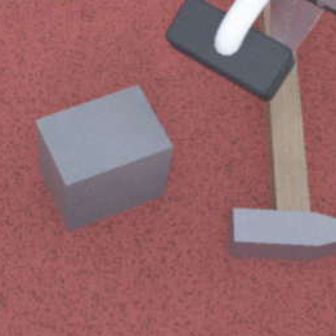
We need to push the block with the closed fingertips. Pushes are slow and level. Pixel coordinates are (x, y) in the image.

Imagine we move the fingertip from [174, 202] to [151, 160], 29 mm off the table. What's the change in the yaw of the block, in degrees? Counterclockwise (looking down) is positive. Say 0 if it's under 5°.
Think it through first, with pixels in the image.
In the image, it goes mostly up.
The center of mass is at [102, 159]. Projected to the push's height, it's at [101, 165].
The push's line passes right of the center of mass.
Pushing up, right of the center of mass, turns it counterclockwise.
Answer: 30
